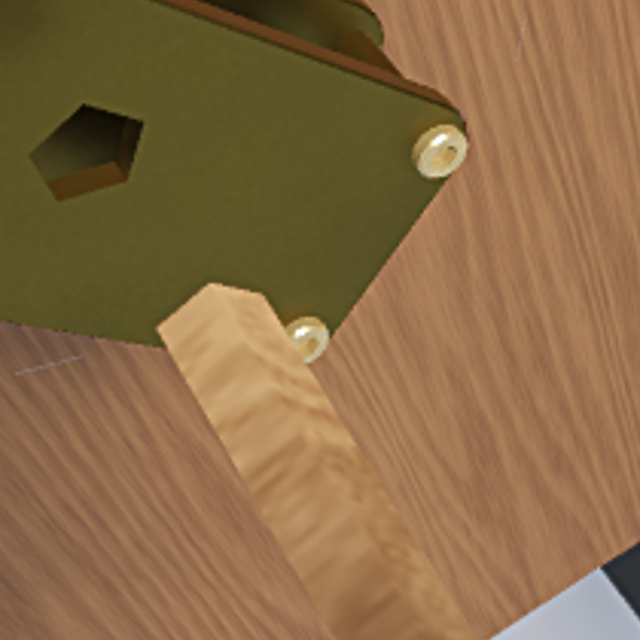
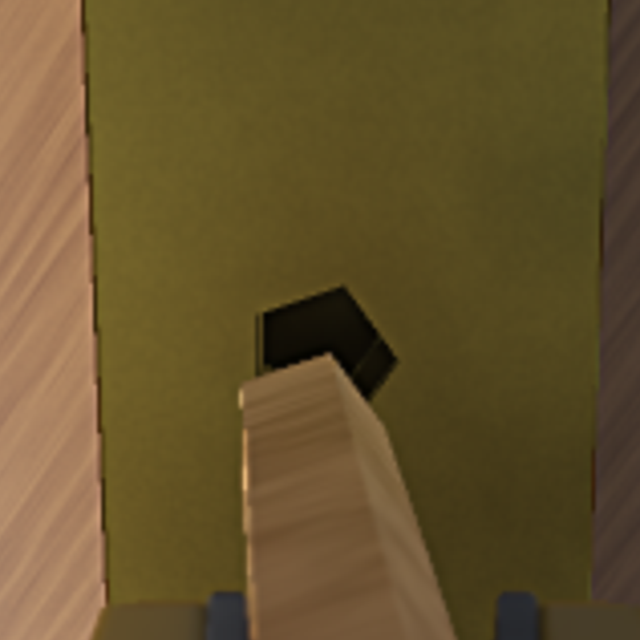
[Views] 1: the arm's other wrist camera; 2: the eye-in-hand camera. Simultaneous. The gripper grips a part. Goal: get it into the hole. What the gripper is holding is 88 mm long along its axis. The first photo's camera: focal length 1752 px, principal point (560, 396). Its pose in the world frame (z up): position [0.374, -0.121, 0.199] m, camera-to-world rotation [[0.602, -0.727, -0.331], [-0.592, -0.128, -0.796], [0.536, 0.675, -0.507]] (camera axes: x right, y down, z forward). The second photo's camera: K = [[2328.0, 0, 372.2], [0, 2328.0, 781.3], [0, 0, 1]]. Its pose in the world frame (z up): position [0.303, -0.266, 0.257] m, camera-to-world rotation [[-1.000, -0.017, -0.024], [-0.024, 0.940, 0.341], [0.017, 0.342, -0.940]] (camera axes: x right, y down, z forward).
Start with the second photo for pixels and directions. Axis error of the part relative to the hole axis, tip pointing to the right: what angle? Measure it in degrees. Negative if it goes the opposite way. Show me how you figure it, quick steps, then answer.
Tip at (306, 428)
50 mm back along its center line: (341, 624)
If it were straight, that would be at (296, 623)
The difference has a component of 44.4 px to the right
At about 19.55 px/mm, that's 44.4 / 19.55 = 2.3 mm
Its tail end leans asin(2.3 / 50) = 3° that way, so its tip points to the left
Answer: -3
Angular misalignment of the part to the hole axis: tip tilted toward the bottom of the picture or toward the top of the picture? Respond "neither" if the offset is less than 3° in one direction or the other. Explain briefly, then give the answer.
Tip at (306, 428)
50 mm back along its center line: (341, 624)
If it were straight, that would be at (296, 623)
The difference has a component of 1.1 px toward the bottom of the picture
At about 18.82 px/mm, that's 1.1 / 18.82 = 0.1 mm
Its tail end leans asin(0.1 / 50) = 0° that way
Answer: neither
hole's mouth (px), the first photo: (88, 153)
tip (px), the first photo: (210, 323)
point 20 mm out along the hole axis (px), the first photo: (170, 277)
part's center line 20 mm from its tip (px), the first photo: (302, 477)
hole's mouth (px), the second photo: (320, 362)
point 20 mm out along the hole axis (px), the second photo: (319, 408)
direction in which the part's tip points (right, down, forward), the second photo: [-0.06, -0.34, 0.94]
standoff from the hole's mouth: 27.8 mm
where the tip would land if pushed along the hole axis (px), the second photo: (309, 361)
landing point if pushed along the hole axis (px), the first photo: (93, 146)
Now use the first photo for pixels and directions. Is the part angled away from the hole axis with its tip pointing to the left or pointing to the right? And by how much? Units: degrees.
2° right
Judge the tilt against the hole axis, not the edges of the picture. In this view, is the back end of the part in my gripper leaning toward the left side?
Yes
